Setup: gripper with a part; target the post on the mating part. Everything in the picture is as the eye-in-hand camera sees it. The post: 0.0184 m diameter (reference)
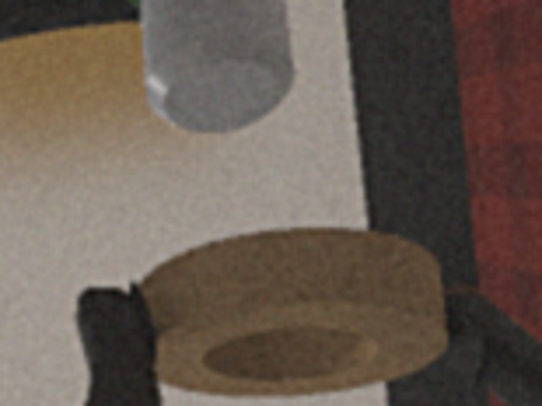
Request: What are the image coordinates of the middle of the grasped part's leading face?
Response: [283, 287]
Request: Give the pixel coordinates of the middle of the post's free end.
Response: [220, 99]
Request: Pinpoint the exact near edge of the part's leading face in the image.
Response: [279, 228]
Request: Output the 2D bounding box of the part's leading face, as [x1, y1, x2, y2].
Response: [136, 226, 439, 335]
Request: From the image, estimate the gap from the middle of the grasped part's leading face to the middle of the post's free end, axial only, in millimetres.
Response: 27 mm
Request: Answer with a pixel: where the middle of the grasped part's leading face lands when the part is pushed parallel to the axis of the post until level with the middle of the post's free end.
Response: [262, 98]
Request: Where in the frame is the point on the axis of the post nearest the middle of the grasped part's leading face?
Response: [238, 287]
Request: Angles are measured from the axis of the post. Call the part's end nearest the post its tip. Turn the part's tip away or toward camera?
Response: away
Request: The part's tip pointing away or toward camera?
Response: toward
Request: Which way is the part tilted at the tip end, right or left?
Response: Right
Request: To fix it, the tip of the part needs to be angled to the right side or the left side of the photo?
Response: It needs to be angled to the left side.
